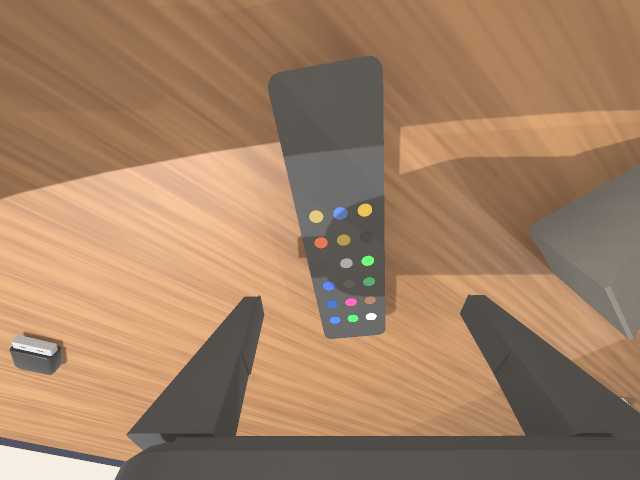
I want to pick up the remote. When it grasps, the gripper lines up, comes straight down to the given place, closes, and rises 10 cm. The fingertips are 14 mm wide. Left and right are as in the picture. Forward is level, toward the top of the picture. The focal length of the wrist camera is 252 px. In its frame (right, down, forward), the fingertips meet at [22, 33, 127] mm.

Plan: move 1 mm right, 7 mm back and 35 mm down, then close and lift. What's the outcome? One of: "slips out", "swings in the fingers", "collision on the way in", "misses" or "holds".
holds
